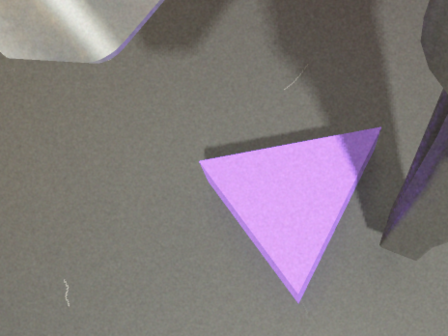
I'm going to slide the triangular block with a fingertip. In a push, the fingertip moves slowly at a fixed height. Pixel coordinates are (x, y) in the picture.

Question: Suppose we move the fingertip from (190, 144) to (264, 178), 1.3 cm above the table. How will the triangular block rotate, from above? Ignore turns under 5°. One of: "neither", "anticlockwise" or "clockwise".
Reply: anticlockwise
